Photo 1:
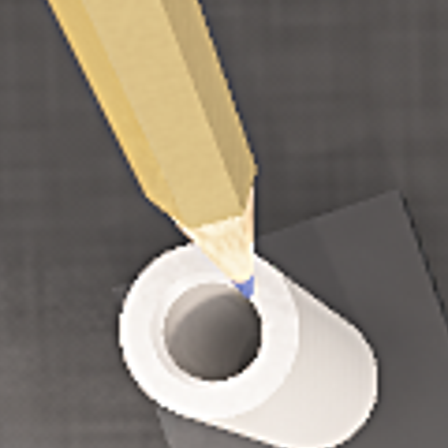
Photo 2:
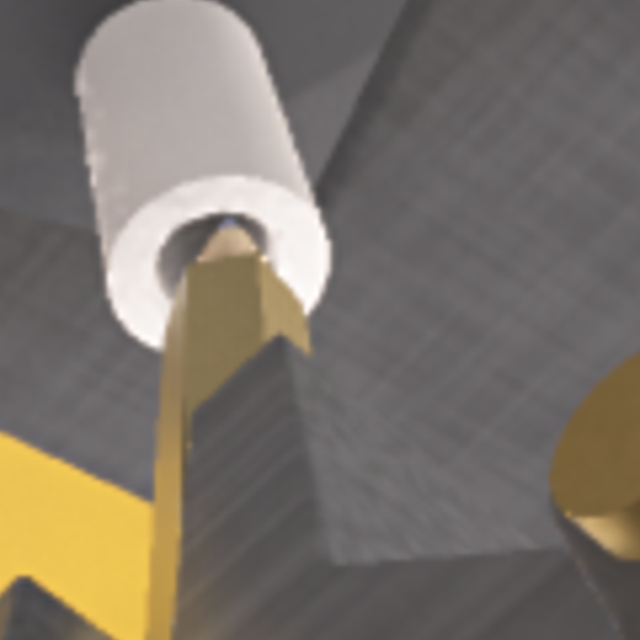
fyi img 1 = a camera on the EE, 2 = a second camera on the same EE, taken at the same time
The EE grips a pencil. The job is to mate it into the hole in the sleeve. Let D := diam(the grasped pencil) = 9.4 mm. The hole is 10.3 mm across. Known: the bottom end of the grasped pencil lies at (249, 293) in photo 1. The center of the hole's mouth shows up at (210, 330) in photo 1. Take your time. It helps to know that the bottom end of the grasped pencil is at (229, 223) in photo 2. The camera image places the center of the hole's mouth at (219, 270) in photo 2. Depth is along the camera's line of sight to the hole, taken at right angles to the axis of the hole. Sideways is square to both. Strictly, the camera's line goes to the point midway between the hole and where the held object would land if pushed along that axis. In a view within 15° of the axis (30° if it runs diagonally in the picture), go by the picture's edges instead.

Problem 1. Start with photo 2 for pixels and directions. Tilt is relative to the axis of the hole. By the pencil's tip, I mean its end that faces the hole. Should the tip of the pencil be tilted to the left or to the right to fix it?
The tip should be tilted to the left.
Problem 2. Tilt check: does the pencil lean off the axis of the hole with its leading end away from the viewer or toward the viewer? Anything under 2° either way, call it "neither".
Away
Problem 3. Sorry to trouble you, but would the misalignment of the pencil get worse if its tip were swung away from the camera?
Yes
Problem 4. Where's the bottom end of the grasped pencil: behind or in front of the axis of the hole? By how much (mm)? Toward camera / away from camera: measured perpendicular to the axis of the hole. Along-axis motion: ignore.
5.5 mm in front
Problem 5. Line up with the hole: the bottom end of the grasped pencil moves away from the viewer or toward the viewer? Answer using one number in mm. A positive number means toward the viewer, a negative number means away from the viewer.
-5.5
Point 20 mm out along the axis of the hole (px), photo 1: (121, 284)
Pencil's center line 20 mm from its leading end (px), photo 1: (199, 177)
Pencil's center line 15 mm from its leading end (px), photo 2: (232, 292)
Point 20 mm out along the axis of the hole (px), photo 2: (262, 438)
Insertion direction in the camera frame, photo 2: [-0.20, -0.51, 0.84]
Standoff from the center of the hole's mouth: 1.7 mm
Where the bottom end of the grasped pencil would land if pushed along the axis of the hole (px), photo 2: (225, 211)
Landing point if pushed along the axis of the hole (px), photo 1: (254, 297)
